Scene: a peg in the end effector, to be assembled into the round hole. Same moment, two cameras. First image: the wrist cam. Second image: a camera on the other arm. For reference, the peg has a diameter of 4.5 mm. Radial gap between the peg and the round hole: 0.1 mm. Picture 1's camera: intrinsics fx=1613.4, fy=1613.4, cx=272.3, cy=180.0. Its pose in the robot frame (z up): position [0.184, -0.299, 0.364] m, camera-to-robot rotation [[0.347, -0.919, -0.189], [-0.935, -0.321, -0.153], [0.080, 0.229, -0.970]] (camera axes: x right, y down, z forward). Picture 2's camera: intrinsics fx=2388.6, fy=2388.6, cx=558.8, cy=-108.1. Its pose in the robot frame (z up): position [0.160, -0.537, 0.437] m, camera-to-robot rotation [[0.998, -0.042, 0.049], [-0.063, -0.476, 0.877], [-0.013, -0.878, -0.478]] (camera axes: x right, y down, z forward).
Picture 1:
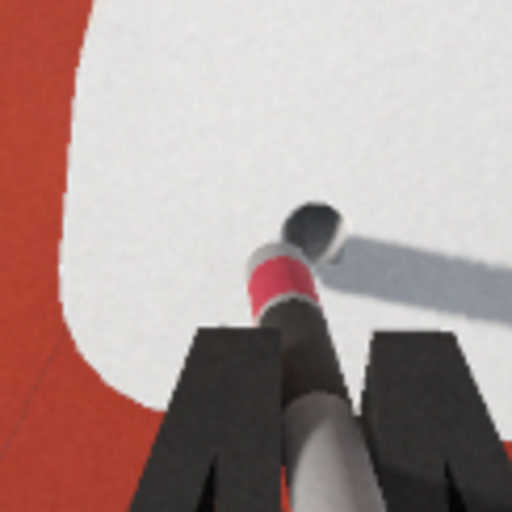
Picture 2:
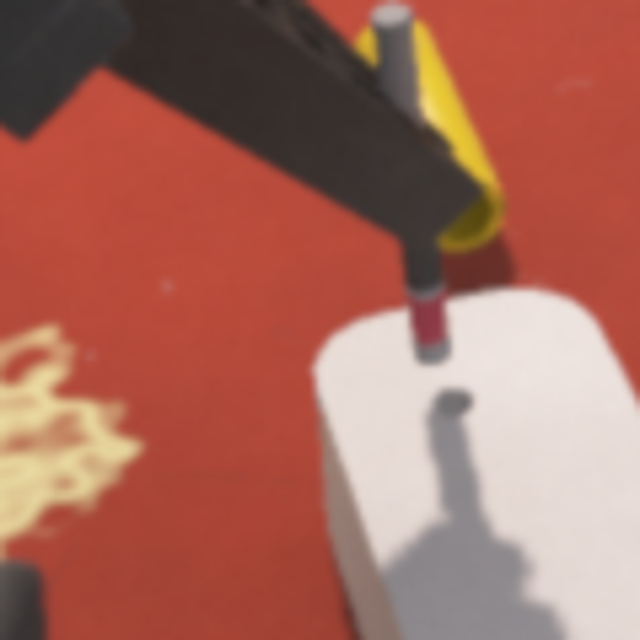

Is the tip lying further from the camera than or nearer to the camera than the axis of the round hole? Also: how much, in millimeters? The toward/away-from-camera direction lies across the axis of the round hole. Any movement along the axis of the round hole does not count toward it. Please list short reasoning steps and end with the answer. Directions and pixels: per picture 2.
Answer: Picture 2: tip at (433, 355), round hole at (453, 401)
Picture 1: tip at (276, 270), round hole at (316, 235)
Let g be the gap along the axis, d the offset away from picture 2's camera, and s the offset to the right in picture 2
s ≈ -2.2 mm
In picture 2 it looks 5.3 mm out along the axis: 0.76 g + 0.65 d = 5.3
In picture 1 it looks 1.2 mm out along the axis: 0.28 g - 0.63 d - 0.72 s = 1.2
Solving: g = 4.7 mm, d = 2.7 mm
Final answer: 2.7 mm further
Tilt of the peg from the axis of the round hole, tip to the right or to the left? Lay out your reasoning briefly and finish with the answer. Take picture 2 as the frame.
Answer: Tip at (433, 355)
30 mm back along its center line: (407, 147)
If it were straight, that would be at (422, 142)
The difference has a component of 15.3 px to the left
At about 9.08 px/mm, that's 15.3 / 9.08 = 1.7 mm
Its rear end leans asin(1.7 / 30) = 3° that way, so its tip points to the right
Final answer: right
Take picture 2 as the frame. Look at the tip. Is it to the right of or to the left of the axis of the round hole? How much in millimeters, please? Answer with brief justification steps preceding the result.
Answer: Tip at (433, 355), round hole at (453, 401)
Gap along the axis ≈ 4.7 mm
Pushed straight in, it lands at (434, 387)
Its miss has a component of 18.5 px to the left
Scale that way ≈ 8.57 px/mm
Offset = 18.5 / 8.57 = 2.2 mm
Final answer: 2.2 mm left
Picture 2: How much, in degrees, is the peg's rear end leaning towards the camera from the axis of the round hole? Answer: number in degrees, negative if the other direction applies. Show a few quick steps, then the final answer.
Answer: Tip at (433, 355)
30 mm back along its center line: (407, 147)
If it were straight, that would be at (422, 142)
The difference has a component of 4.0 px nearer to the camera
At about 5.15 px/mm, that's 4.0 / 5.15 = 0.8 mm
Its rear end leans asin(0.8 / 30) = 2° that way, so its tip points further from the camera
Final answer: 2
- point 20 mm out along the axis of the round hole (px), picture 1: (351, 323)
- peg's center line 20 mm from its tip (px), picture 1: (307, 389)
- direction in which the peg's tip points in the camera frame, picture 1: [-0.08, -0.29, 0.95]
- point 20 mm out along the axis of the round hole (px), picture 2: (447, 263)
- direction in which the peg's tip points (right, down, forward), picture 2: [0.07, 0.86, 0.50]
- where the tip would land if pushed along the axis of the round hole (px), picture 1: (271, 251)
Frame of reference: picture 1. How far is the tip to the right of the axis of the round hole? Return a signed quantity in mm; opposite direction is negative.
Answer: -3.4
